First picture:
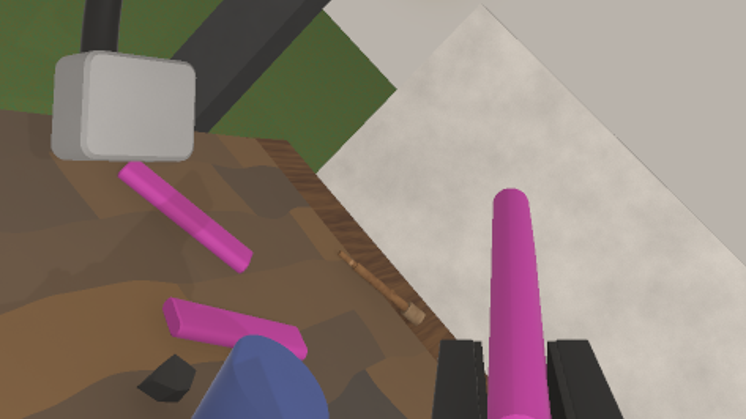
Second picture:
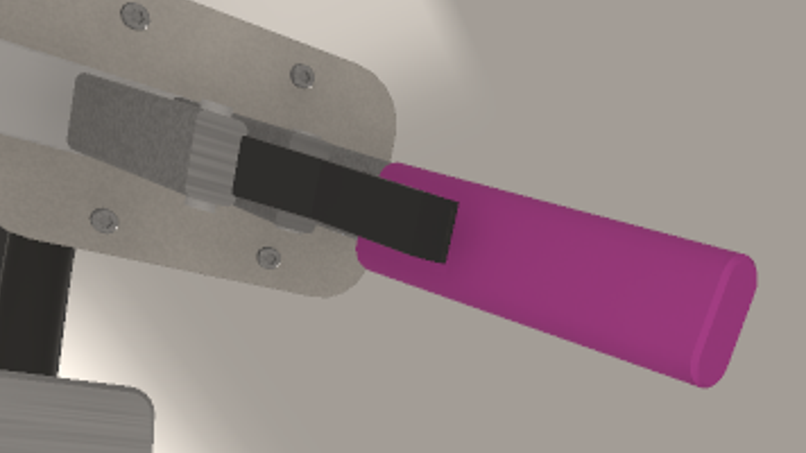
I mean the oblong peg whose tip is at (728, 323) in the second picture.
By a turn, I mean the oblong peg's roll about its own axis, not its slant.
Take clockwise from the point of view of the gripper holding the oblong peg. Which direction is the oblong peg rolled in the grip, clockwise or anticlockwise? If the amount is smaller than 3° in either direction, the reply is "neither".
Anticlockwise
